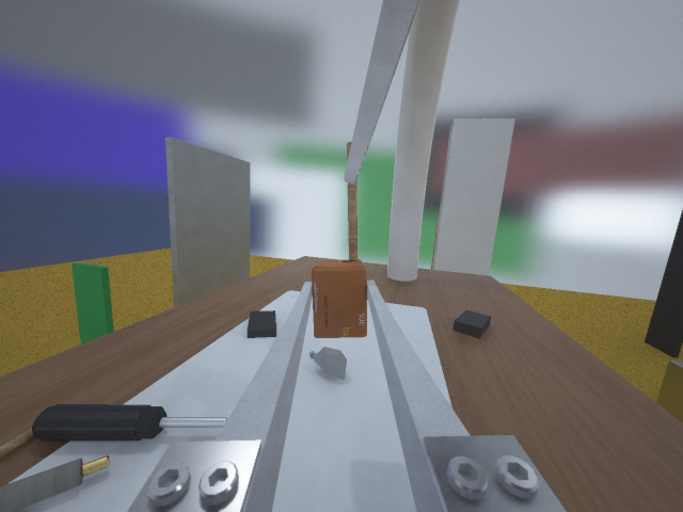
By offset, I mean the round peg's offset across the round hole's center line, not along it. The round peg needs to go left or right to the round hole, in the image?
Left
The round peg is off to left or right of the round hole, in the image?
Right
